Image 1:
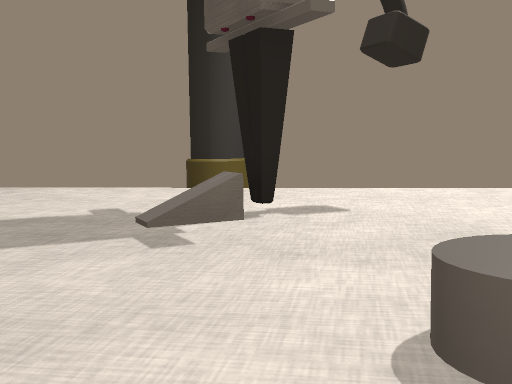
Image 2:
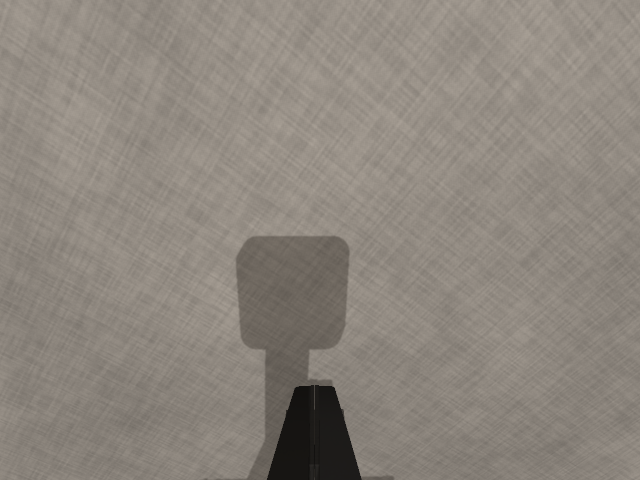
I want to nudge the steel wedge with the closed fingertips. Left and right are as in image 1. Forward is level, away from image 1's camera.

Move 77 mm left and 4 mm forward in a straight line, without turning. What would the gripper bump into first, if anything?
The steel wedge
